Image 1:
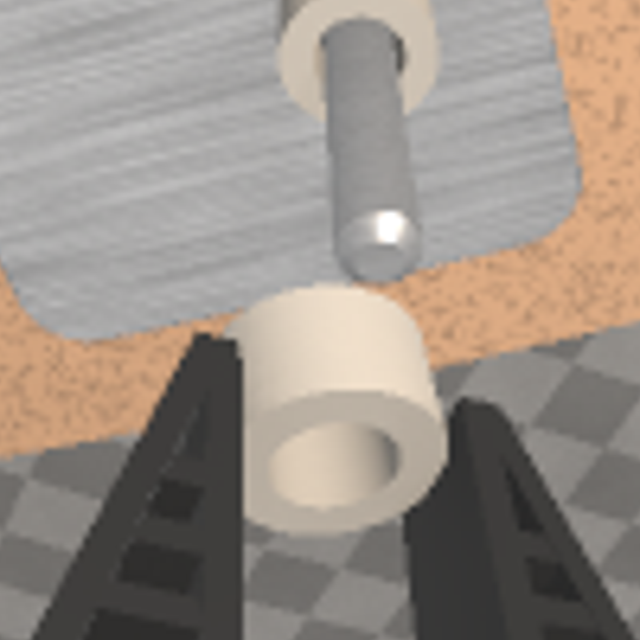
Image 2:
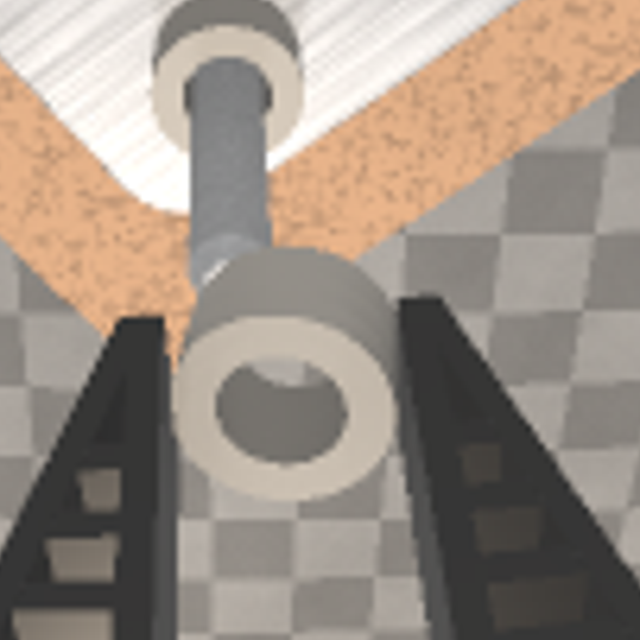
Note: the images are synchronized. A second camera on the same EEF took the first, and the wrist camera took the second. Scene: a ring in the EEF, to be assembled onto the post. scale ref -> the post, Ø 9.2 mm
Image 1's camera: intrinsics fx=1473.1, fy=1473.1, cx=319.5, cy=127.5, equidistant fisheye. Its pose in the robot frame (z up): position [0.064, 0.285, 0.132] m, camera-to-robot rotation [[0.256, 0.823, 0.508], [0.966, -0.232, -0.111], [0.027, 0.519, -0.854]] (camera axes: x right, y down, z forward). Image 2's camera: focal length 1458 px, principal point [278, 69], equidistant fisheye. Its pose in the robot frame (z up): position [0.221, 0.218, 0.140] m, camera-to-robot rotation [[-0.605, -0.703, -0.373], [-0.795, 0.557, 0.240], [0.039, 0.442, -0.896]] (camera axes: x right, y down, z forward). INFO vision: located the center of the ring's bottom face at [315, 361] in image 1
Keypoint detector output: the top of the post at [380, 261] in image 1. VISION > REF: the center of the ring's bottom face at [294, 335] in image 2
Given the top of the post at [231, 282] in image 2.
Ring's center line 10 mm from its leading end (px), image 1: [330, 443]
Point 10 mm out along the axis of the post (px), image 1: [386, 324]
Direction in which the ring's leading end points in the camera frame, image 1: [-0.13, -0.61, 0.78]
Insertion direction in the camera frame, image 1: [-0.03, -0.52, 0.85]
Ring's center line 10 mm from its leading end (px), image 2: [284, 395]
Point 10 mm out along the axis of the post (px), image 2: [232, 339]
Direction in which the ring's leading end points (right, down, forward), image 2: [0.11, -0.37, 0.92]
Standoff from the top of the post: 14.2 mm
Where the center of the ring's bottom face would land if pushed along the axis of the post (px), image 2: [288, 254]
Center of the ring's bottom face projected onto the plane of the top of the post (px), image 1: [312, 269]
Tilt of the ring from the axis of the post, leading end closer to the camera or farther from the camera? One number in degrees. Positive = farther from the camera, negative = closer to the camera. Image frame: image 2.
4
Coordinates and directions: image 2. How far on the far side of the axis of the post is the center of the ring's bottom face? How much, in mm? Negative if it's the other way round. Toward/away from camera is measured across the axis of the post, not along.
-3.2
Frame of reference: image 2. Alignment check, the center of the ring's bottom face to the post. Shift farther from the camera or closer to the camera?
Farther
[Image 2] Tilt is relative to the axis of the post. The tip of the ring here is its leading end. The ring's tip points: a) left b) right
b
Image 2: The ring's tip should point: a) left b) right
a
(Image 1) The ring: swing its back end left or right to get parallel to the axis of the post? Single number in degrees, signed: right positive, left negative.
-6
